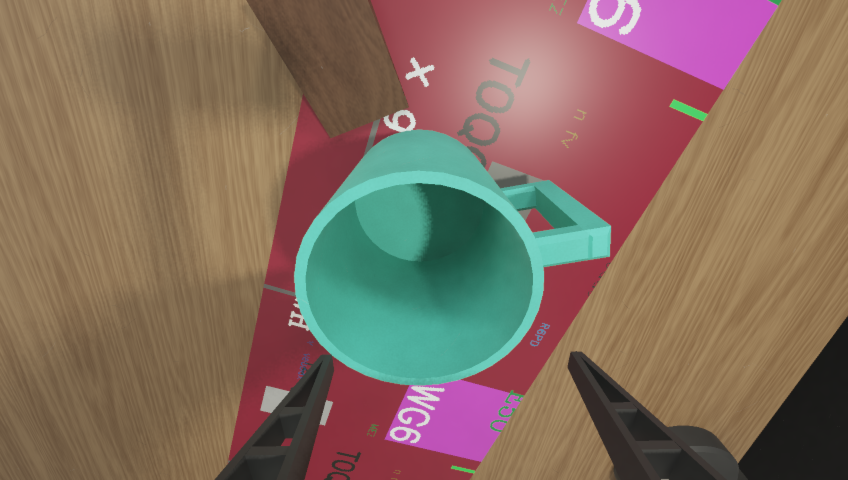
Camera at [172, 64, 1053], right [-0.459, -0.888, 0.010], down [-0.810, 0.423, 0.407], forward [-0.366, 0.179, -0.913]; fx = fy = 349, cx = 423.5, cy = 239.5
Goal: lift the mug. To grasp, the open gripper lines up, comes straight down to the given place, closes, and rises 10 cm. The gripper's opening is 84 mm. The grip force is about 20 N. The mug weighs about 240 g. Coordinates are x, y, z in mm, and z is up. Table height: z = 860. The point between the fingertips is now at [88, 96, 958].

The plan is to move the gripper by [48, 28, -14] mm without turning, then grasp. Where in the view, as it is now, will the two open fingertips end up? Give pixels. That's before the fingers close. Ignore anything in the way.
[200, 270] and [436, 267]

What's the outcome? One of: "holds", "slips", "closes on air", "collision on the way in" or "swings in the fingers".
holds
